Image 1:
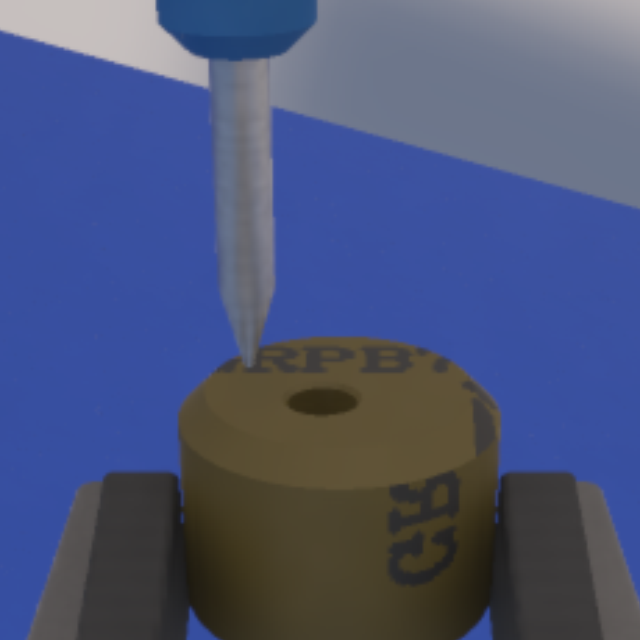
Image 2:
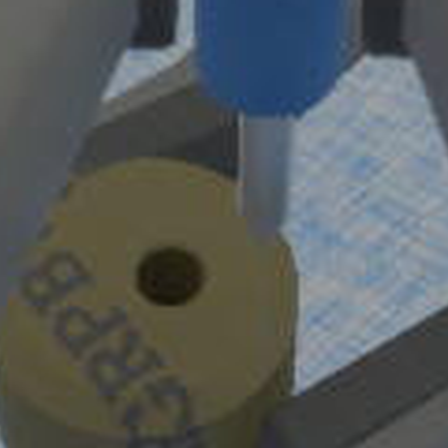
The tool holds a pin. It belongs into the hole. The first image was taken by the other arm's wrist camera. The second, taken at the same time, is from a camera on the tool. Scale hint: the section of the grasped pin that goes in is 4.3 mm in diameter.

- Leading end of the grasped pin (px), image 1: [249, 366]
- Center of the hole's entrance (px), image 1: [322, 398]
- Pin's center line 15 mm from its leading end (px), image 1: [242, 175]
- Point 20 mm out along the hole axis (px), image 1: [320, 157]
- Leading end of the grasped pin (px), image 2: [262, 250]
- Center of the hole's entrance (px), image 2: [169, 273]
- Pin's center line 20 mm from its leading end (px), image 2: [267, 105]
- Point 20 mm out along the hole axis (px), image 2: [166, 134]
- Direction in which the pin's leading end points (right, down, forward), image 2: [-0.02, 0.72, 0.69]
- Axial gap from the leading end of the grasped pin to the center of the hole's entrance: 5.3 mm
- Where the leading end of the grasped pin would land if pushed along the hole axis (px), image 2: [261, 284]
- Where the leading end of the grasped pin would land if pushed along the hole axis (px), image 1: [251, 427]
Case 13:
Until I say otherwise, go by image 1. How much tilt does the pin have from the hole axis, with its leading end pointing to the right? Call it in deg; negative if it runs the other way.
0.1
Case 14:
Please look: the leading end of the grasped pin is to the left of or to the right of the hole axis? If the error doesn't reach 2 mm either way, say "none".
Left
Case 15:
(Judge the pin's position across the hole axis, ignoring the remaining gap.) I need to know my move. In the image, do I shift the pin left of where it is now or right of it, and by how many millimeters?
Right of it, 5.8 mm
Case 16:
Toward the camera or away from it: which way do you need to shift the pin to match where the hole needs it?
Away
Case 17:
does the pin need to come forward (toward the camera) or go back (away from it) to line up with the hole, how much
back, 5.3 mm
